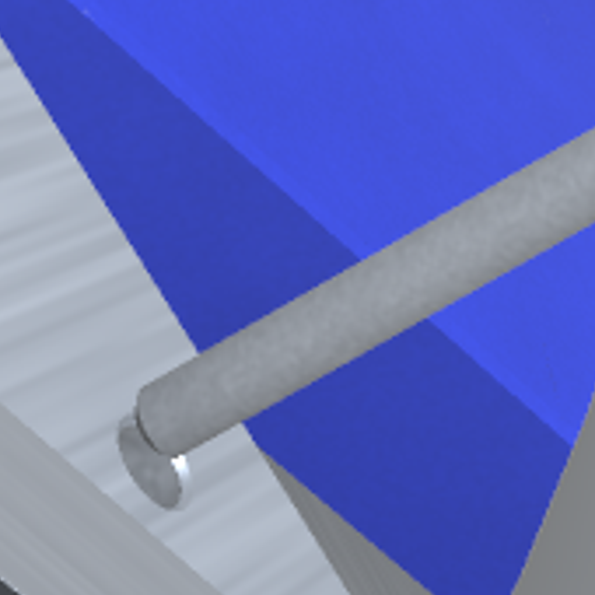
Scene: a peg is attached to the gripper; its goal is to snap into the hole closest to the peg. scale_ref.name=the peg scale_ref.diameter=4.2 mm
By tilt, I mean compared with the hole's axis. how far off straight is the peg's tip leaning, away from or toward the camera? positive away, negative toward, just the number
-3°

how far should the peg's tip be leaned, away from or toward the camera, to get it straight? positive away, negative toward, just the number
+3°

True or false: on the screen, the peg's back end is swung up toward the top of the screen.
False

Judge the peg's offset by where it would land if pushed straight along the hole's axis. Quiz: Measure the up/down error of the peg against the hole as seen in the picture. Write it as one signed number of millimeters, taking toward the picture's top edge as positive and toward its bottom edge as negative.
+1.6 mm

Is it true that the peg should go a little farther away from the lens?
Yes
